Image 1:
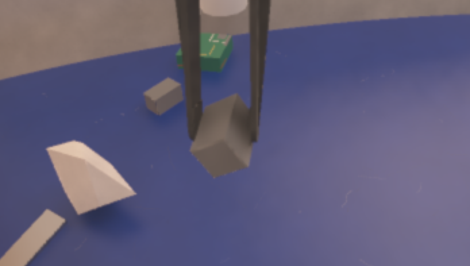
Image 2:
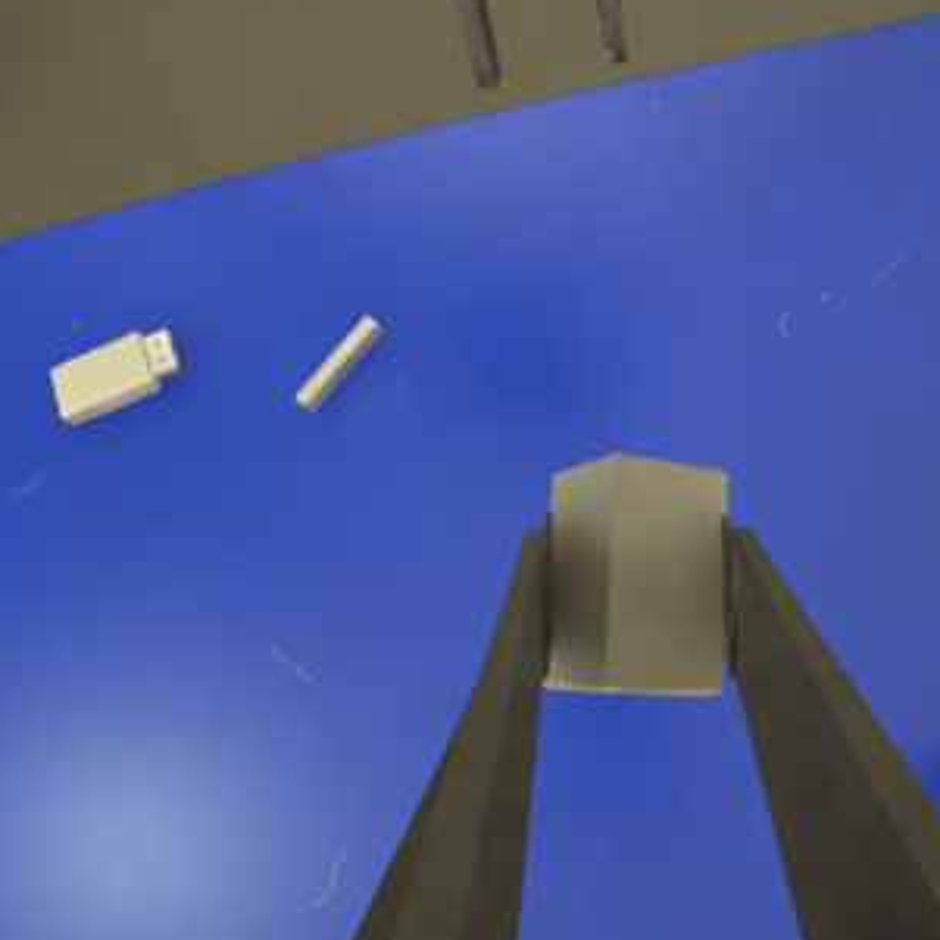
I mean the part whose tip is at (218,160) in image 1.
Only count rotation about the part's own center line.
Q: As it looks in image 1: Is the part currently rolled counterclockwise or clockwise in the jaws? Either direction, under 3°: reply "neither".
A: counterclockwise

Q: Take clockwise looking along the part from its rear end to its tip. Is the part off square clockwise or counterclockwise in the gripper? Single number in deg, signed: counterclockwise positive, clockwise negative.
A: -29
